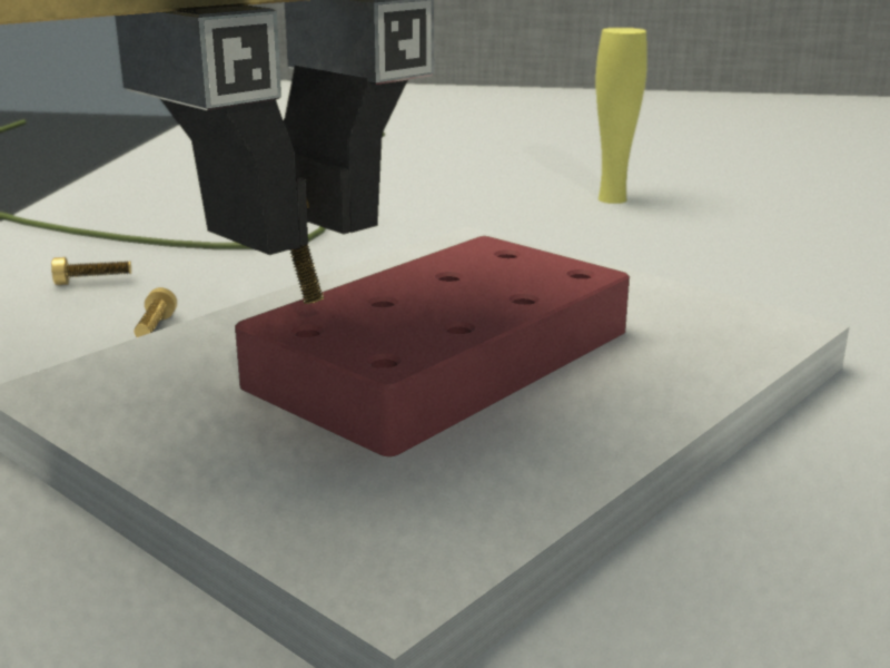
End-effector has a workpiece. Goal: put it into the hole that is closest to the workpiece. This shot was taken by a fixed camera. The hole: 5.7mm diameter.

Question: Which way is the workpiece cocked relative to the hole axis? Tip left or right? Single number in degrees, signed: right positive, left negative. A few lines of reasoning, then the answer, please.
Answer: Tip at x=314, y=300
10 mm back along its center line: x=302, y=258
If it were straight, that would be at x=311, y=259
The difference has a component of 9.8 px left
At about 4.46 px/mm, that's 9.8 / 4.46 = 2.2 mm
Its rear end leans asin(2.2 / 10) = 13° that way, so its tip points right
Final answer: 13
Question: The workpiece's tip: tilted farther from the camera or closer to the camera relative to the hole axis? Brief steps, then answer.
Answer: If it were straight, the workpiece would be seen about 69° from end-on
It's seen about 80° from end-on
Its rear end leans 80 - 69 = 11° farther from the camera, so its tip points closer to the camera
Final answer: Closer
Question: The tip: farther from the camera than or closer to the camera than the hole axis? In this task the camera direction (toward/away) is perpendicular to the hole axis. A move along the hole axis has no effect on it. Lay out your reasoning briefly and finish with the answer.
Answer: Tip at x=314, y=300, hole at x=307, y=330
Gap along the axis ≈ 6.6 mm
Pushed straight in, it lands at x=315, y=327
Its miss has a component of 2.9 px farther from the camera
Scale that way ≈ 1.67 px/mm
Offset = 2.9 / 1.67 = 1.7 mm
Final answer: Farther
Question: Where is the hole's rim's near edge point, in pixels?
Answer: x=307, y=335
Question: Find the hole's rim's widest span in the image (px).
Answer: 25 px
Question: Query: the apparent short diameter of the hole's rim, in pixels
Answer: 10 px
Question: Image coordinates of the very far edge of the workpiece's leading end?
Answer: x=314, y=298
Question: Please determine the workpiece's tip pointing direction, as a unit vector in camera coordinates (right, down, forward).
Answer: [0.24, 0.94, 0.23]
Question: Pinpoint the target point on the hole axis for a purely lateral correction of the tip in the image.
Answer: x=305, y=304
